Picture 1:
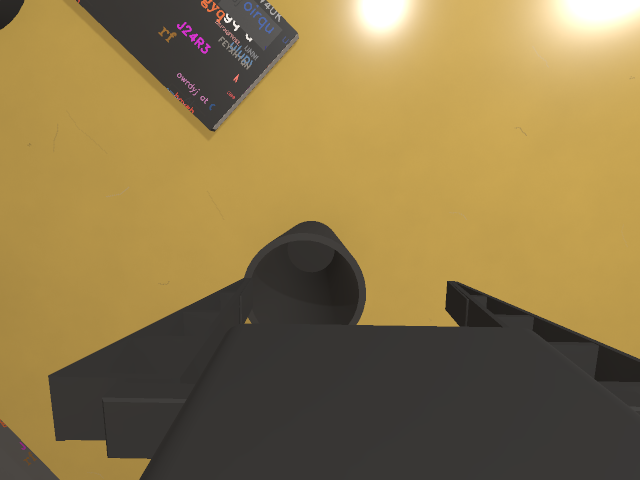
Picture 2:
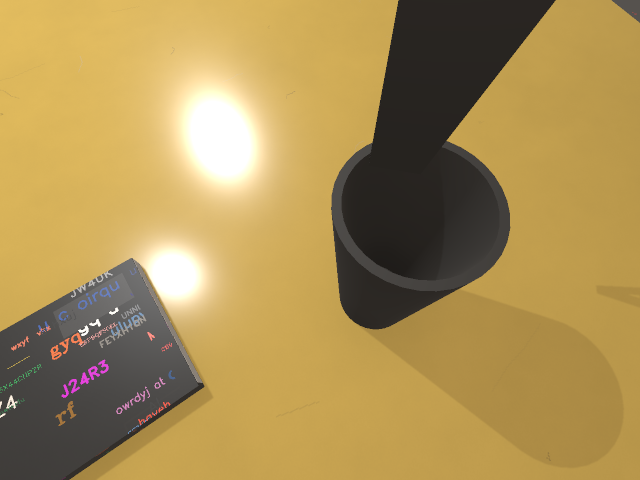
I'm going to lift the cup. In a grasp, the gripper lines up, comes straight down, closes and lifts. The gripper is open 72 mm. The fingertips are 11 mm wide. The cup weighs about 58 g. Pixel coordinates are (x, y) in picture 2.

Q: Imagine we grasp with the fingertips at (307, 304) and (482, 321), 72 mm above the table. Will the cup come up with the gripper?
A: No.
